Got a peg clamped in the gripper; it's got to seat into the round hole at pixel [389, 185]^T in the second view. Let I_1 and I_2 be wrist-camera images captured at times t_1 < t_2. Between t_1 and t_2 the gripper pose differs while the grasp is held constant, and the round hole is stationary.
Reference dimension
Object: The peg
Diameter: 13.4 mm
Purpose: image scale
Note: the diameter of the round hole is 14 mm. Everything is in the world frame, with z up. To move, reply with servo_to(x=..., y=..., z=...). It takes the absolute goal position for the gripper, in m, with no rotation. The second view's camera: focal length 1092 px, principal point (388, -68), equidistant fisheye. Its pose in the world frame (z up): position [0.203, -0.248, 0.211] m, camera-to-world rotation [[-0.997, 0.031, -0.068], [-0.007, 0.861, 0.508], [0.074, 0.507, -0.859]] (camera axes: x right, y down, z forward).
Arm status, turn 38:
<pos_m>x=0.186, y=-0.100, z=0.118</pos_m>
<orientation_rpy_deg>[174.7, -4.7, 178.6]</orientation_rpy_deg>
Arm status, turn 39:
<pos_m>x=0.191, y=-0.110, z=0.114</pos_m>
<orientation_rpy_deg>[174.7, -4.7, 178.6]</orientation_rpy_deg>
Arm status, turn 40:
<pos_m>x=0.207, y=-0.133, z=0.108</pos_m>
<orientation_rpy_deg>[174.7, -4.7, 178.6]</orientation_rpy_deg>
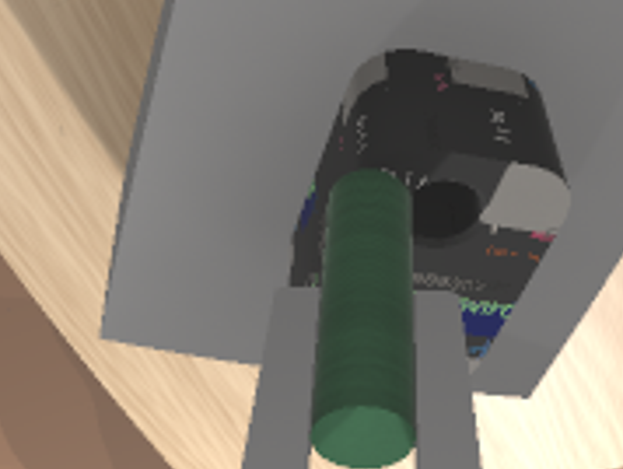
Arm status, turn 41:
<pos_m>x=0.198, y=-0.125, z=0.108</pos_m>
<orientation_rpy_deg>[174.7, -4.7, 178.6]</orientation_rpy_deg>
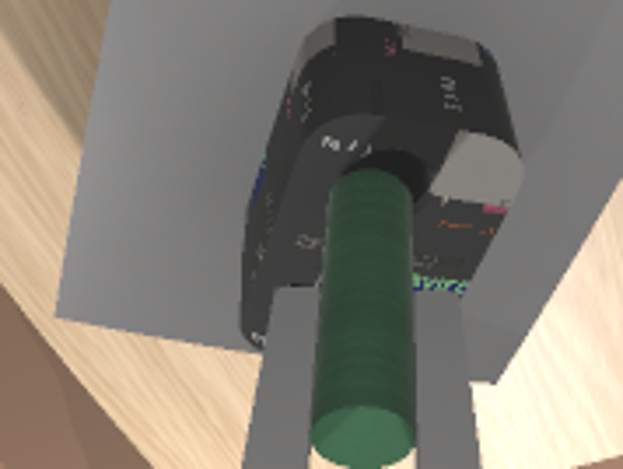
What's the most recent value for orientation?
[174.7, -4.7, 178.6]

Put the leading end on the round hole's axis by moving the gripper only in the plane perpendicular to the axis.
servo_to(x=0.195, y=-0.126, z=0.108)

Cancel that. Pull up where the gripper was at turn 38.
x=0.186, y=-0.100, z=0.118
